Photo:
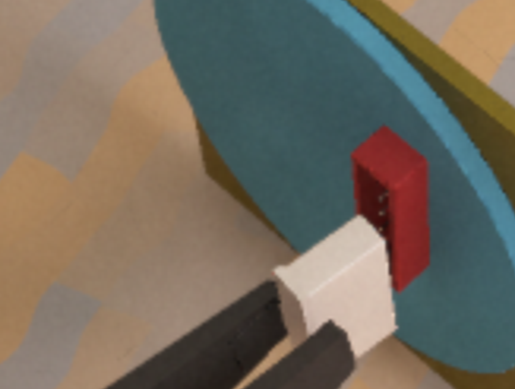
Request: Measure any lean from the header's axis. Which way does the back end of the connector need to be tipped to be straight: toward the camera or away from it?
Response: The back end needs to be tipped toward the camera.
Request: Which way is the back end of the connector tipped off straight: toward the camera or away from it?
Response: The back end is tipped away from the camera.
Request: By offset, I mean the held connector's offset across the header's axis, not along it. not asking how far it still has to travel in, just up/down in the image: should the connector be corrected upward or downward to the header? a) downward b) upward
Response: b
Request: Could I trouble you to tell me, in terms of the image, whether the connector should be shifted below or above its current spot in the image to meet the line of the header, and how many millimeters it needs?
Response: Above, 8 mm
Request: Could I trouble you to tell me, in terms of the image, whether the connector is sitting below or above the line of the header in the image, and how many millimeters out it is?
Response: Below, 8 mm
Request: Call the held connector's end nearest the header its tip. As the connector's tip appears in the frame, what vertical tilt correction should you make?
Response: Tip tilted up
